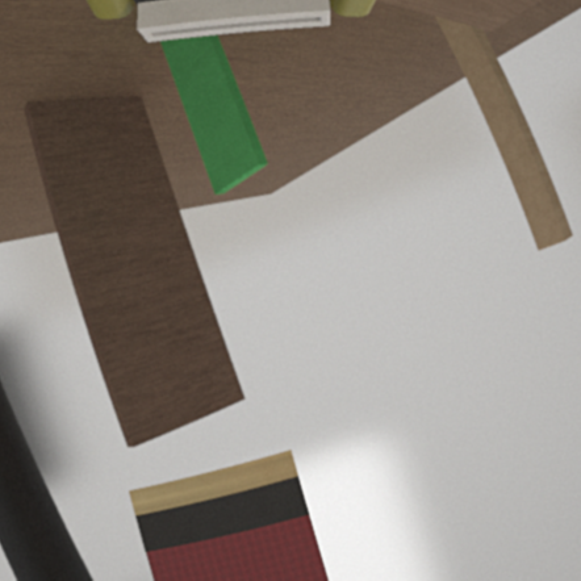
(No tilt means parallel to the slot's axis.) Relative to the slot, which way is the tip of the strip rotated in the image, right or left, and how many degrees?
Left, 13.8 degrees
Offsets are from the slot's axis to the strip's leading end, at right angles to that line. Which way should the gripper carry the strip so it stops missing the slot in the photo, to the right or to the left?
It should carry it to the right.
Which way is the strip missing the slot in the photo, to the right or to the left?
It's missing it to the left.
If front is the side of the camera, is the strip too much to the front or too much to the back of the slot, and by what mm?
Too much to the back, 1 mm.
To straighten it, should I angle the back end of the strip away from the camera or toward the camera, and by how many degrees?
Away from the camera, 16.7 degrees
